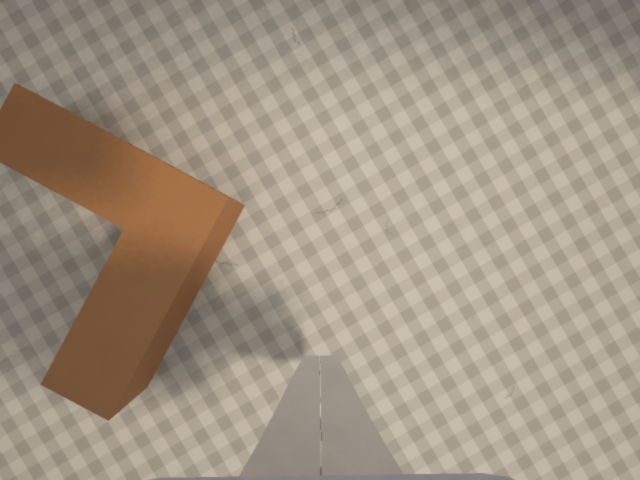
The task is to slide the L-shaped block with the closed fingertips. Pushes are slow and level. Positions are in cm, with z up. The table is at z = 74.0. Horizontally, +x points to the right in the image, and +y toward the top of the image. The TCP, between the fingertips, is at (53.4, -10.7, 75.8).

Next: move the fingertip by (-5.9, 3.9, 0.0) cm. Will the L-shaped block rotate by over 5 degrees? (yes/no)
no

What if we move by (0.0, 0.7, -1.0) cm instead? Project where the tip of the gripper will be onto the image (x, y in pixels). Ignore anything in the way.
(319, 341)

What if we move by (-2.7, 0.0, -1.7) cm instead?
(249, 354)
